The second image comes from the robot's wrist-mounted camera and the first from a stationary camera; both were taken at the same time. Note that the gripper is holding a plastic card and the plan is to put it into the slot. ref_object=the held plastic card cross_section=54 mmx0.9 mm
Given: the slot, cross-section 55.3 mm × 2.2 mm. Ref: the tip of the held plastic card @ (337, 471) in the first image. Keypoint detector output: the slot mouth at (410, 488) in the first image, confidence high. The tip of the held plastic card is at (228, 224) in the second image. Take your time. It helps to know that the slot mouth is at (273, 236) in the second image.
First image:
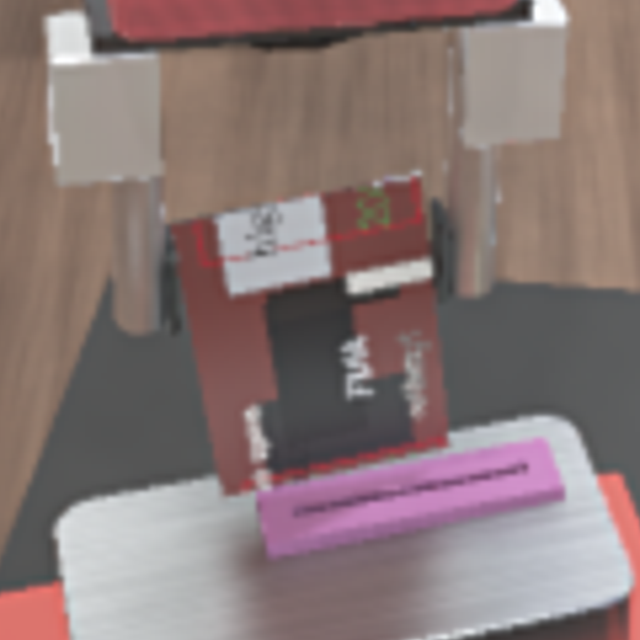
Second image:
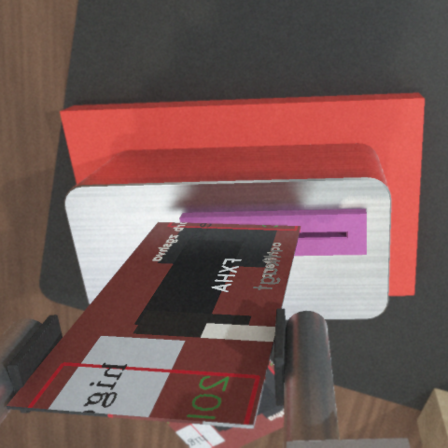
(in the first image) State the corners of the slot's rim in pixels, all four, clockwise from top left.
(293, 507), (522, 463), (525, 470), (295, 514)
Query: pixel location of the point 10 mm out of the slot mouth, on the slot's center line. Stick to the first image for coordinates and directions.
(409, 458)
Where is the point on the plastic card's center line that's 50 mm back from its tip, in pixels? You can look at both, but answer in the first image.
(314, 319)
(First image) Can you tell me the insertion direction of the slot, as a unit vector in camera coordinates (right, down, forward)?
[-0.03, 0.83, 0.56]
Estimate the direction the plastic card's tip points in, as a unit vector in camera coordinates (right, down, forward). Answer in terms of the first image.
[0.03, 0.80, 0.61]
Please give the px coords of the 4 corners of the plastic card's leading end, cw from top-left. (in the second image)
(161, 221), (297, 225), (297, 227), (161, 223)
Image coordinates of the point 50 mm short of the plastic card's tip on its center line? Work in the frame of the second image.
(183, 309)
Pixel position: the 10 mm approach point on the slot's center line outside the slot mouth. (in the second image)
(270, 249)
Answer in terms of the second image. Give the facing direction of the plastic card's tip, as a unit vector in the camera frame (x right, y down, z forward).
[0.12, -0.41, 0.90]
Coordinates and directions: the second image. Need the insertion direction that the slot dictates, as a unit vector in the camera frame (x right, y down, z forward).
[0.05, -0.38, 0.92]
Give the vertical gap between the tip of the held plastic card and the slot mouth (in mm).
3.2 mm
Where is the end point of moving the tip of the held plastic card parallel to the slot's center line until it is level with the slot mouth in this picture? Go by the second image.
(229, 221)
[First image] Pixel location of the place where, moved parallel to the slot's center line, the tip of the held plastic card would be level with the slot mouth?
(337, 481)
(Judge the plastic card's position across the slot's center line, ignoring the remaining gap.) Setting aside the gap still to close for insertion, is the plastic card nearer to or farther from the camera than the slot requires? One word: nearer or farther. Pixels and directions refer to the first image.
farther
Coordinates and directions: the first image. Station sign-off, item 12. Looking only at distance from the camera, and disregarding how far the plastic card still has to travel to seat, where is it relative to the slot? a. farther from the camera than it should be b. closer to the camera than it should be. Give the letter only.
a
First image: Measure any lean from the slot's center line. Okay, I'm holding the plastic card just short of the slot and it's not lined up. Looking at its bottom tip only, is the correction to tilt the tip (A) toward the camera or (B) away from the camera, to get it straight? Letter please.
A
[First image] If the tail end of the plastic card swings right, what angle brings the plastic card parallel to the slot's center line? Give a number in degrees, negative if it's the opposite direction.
3
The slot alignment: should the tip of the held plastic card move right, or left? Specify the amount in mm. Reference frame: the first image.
Right, 16.9 mm
